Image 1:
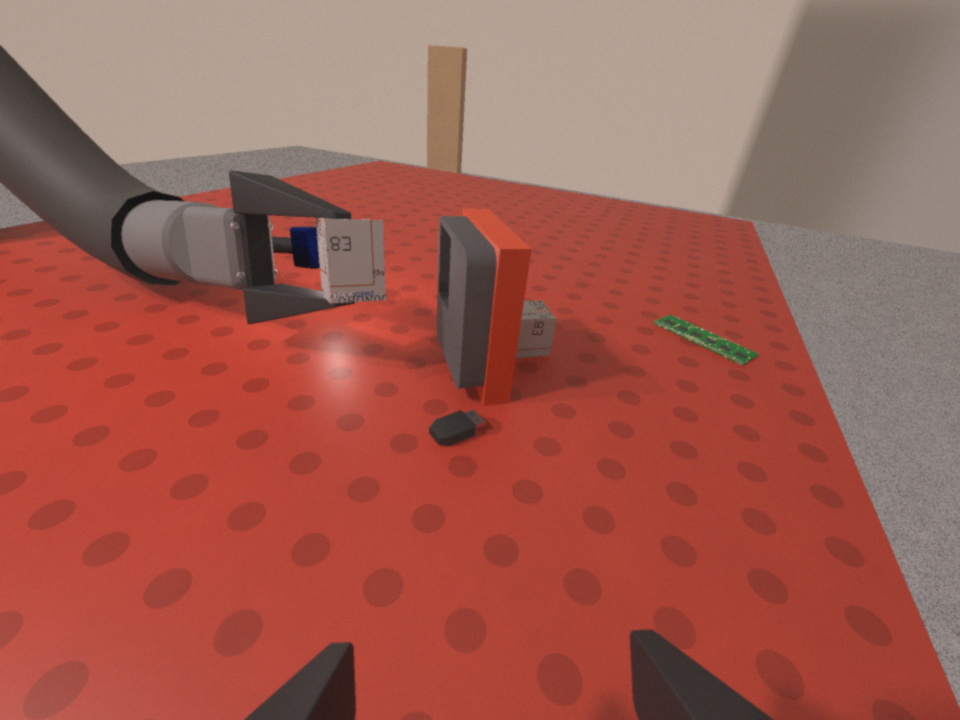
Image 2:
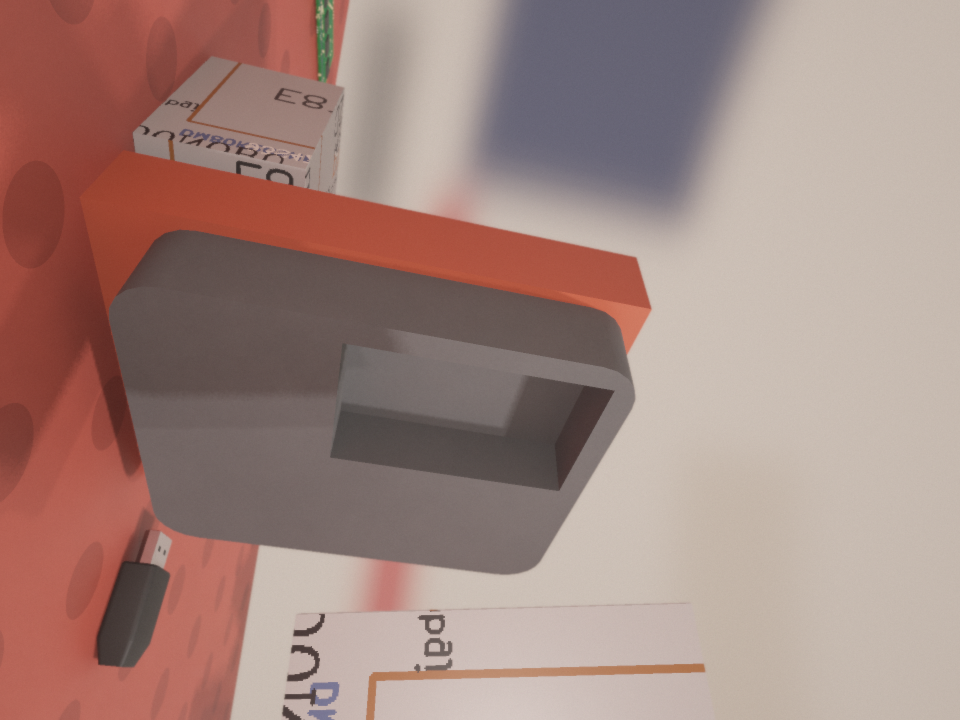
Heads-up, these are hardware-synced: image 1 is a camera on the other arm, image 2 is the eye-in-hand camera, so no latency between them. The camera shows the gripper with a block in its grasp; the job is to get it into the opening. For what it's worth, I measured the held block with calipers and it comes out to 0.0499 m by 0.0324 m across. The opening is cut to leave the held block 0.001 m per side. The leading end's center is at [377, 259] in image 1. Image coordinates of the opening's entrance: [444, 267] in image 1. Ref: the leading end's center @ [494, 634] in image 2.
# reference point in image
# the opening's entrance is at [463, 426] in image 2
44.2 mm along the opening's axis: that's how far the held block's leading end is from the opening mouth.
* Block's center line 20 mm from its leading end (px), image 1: [347, 259]
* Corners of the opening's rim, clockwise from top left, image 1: [440, 222], [451, 238], [448, 312], [438, 291]
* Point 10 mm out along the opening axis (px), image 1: [430, 267]
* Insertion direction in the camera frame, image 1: [0.96, -0.08, 0.26]
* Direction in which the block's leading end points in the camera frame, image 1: [0.89, -0.12, 0.45]
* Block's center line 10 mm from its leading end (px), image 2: [496, 711]
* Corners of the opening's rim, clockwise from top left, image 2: [342, 343], [614, 390], [559, 491], [329, 457]
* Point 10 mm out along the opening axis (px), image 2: [462, 466]
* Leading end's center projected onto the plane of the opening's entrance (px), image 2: [493, 410]
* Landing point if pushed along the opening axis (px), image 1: [442, 257]
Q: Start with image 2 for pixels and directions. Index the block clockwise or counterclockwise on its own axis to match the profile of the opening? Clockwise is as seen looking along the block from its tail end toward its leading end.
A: Clockwise
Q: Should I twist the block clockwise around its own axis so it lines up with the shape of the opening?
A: Yes
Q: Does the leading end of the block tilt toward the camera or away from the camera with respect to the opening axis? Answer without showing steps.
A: Toward
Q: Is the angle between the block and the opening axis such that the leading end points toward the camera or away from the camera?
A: Toward
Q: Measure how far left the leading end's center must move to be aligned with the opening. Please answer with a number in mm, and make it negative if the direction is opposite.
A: +6
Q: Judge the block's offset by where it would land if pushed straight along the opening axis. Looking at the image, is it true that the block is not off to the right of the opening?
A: No
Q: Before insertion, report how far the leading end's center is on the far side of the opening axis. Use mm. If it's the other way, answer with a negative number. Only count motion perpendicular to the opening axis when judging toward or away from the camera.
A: -5
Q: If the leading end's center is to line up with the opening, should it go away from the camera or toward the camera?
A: Away
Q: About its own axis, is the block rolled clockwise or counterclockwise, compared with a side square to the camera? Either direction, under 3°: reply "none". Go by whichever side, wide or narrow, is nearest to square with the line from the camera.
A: none
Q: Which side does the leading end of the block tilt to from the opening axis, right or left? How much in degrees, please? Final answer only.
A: 2° left
